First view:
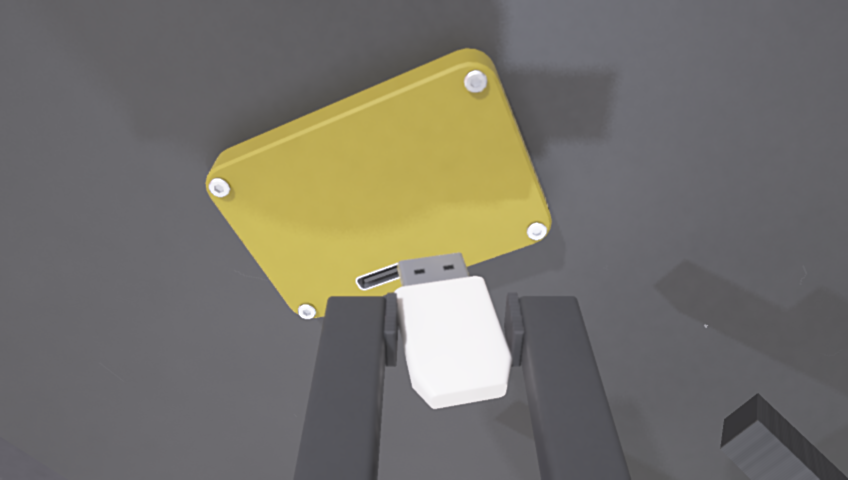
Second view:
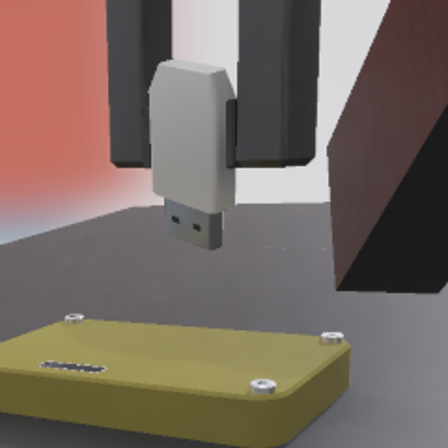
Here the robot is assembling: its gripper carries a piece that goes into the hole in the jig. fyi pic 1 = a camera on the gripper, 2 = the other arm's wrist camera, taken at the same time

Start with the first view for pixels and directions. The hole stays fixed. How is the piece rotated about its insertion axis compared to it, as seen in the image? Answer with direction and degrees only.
clockwise 24 degrees
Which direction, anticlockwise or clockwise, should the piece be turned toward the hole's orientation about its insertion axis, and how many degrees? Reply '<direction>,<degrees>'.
anticlockwise,24
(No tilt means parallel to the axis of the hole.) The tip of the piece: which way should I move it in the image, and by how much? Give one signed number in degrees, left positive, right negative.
-12°
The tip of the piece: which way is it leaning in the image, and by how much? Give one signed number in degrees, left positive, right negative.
12°
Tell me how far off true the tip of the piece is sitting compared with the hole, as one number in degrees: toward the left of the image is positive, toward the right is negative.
12°
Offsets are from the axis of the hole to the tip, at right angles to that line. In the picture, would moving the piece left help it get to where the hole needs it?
Yes
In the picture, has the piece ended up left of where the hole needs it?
No
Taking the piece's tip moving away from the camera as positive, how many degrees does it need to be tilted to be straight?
11°
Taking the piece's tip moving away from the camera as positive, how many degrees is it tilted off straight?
-11°
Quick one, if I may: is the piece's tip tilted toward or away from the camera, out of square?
Toward
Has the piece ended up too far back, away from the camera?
No
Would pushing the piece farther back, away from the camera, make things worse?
No
